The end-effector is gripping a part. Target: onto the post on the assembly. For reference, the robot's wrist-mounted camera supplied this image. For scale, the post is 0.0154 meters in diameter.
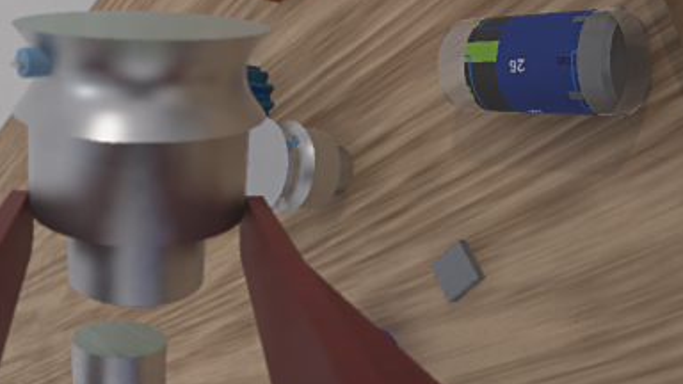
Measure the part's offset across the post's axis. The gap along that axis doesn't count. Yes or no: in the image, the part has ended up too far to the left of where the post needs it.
No

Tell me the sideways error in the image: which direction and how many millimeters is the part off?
Right, 2 mm

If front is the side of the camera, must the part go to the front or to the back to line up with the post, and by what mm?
To the front, 2 mm.

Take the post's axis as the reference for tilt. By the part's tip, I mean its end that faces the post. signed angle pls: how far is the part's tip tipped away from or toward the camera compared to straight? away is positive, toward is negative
+6°

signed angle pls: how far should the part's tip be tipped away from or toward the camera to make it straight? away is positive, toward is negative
-6°

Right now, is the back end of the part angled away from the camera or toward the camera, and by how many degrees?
Toward the camera, 6 degrees
